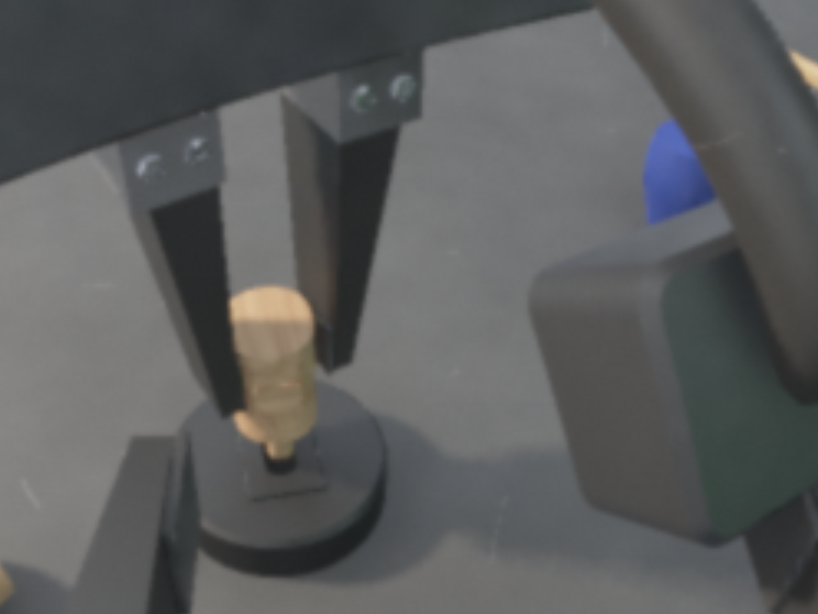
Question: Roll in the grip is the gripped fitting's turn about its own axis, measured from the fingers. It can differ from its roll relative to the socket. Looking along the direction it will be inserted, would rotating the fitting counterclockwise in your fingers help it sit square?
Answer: Yes

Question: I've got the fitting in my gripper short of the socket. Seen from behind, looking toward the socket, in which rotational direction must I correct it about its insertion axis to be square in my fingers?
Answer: Counter-clockwise

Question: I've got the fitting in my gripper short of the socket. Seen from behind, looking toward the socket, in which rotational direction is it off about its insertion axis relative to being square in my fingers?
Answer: Clockwise
